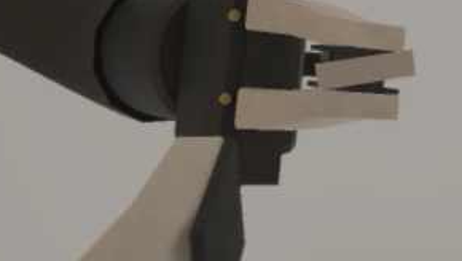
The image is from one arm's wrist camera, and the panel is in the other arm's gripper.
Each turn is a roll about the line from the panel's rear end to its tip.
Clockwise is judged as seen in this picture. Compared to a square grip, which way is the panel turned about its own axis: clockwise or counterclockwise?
Counterclockwise

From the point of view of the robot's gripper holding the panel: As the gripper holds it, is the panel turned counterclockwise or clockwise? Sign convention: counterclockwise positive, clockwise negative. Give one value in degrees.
-14

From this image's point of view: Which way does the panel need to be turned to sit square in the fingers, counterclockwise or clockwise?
Clockwise
